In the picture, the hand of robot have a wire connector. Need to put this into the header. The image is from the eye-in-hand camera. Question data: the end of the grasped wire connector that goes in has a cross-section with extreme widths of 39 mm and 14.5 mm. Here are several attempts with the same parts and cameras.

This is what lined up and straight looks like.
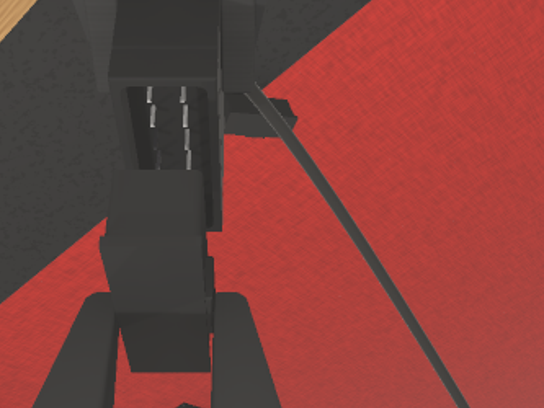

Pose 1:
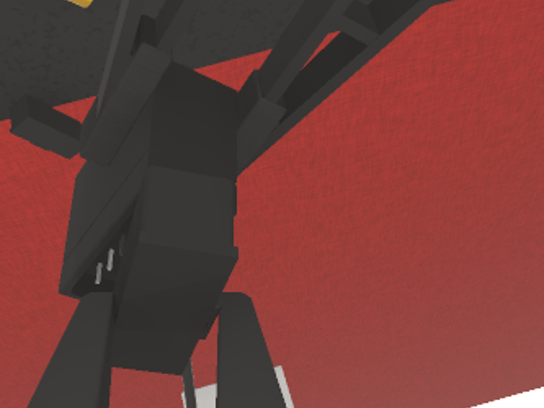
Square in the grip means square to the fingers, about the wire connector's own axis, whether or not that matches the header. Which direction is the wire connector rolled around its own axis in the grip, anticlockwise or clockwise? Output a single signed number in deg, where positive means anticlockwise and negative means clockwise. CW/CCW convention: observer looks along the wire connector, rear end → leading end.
-15.8
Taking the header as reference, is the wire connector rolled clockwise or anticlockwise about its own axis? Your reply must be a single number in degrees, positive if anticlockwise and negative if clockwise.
15.9
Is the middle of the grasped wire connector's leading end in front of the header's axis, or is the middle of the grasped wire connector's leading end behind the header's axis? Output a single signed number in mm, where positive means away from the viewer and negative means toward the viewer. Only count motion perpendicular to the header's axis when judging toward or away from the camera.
-15.3
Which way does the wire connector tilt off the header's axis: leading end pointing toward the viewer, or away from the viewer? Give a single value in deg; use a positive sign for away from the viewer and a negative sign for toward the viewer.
0.0
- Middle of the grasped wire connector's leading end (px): (168, 241)
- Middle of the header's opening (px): (140, 258)
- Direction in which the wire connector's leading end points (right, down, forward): [0.00, -0.84, 0.55]
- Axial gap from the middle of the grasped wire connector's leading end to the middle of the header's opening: 6.6 mm

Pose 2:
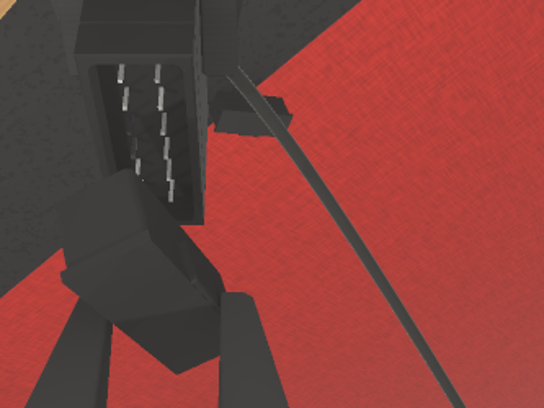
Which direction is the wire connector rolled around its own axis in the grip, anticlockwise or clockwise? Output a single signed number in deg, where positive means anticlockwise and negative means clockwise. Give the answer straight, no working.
21.3
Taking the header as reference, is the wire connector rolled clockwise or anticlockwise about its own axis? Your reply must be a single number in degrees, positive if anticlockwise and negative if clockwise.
21.3
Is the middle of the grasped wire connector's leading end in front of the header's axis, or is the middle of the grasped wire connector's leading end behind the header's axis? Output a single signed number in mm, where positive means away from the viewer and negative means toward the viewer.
9.5
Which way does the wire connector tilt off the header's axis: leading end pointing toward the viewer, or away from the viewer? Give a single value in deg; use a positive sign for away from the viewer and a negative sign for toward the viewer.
2.7
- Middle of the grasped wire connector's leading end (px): (145, 243)
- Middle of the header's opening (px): (147, 152)
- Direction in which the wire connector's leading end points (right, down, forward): [-0.28, -0.80, 0.54]
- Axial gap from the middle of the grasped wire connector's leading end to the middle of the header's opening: 13.1 mm

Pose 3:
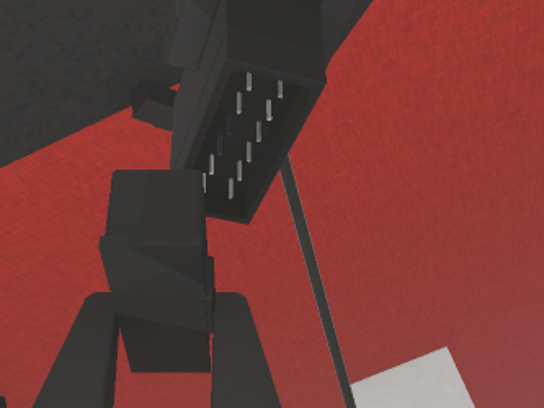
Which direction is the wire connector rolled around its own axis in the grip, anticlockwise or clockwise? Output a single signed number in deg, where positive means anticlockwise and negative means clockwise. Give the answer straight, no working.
0.0
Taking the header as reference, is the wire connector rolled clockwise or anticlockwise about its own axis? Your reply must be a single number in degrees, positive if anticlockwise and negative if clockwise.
18.2
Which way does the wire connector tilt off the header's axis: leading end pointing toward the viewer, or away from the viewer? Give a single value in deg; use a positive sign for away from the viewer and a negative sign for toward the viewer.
0.0
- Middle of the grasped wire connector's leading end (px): (166, 241)
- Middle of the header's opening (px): (239, 153)
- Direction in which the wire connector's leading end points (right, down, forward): [0.00, -0.84, 0.55]
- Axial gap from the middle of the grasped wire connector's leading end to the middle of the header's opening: 21.9 mm

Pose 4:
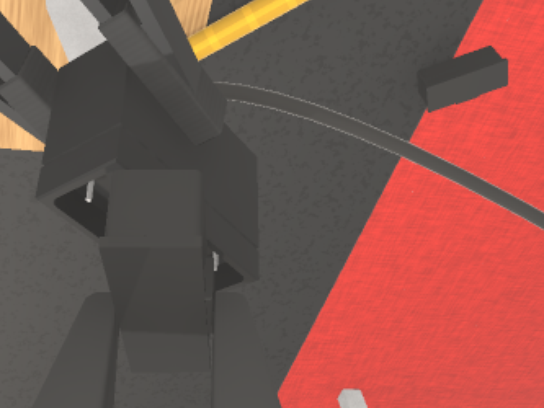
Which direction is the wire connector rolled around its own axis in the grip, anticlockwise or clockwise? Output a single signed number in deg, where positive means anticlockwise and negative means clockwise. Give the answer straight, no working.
0.0
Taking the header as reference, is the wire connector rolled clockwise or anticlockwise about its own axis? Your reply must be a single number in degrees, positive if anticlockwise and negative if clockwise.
-33.6
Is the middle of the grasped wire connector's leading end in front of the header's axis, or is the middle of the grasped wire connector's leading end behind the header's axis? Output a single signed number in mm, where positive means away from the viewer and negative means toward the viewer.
-5.3
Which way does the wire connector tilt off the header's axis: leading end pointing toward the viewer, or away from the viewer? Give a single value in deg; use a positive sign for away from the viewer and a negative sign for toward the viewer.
0.0
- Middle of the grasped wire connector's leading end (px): (166, 241)
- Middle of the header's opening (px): (155, 243)
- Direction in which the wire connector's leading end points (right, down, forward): [0.00, -0.84, 0.55]
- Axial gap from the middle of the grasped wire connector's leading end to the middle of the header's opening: 3.1 mm

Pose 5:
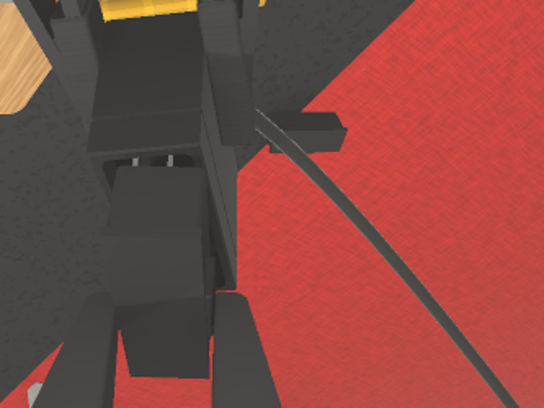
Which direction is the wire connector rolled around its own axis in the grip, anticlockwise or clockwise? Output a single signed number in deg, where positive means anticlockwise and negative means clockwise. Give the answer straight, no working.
-0.1
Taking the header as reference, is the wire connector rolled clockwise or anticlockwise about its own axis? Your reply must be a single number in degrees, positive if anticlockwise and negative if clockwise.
-7.4
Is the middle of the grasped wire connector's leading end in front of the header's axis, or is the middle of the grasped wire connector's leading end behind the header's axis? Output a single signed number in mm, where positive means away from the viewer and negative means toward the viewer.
0.0
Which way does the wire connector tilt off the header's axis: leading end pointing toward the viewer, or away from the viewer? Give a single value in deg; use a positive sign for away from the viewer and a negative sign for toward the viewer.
3.6
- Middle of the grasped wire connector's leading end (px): (169, 243)
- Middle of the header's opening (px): (170, 231)
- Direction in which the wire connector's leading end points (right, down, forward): [0.03, -0.80, 0.60]
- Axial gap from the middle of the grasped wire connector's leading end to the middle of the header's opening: 2.8 mm

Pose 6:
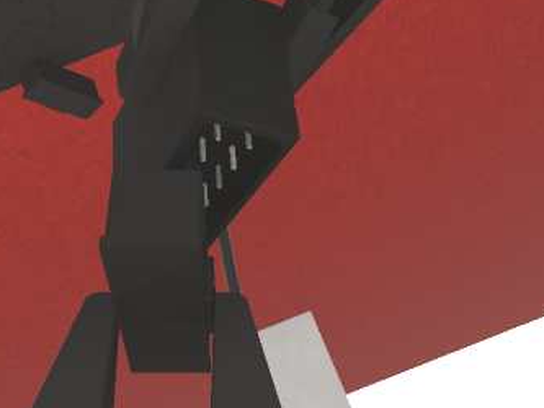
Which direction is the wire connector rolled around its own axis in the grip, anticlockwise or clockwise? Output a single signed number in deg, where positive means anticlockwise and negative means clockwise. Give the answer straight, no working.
0.0
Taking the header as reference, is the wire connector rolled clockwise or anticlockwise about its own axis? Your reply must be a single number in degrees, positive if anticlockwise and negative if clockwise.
27.0
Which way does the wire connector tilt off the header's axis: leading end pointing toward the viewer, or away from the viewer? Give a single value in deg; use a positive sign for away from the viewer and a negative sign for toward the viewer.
3.2
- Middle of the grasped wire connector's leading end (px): (166, 241)
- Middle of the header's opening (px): (198, 199)
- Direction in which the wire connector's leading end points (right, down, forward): [0.00, -0.84, 0.55]
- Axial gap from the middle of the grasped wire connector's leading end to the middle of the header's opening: 8.9 mm

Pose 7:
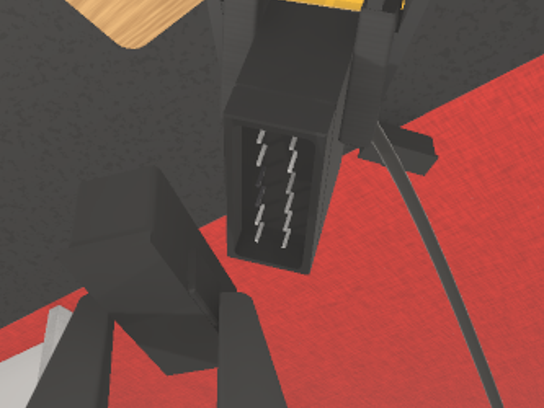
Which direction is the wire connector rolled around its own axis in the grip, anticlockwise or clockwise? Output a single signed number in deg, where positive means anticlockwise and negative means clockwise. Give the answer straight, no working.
18.9
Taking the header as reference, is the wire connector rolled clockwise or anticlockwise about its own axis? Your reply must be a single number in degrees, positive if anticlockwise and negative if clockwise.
18.9
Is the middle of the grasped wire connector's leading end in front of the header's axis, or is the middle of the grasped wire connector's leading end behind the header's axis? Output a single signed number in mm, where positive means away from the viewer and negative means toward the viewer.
-2.2
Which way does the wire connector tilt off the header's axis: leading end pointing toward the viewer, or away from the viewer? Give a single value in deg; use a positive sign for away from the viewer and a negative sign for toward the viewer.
4.1
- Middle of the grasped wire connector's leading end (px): (164, 241)
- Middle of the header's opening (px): (270, 204)
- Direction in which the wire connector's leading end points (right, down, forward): [0.00, -0.84, 0.55]
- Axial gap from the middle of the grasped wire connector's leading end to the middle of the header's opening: 18.0 mm
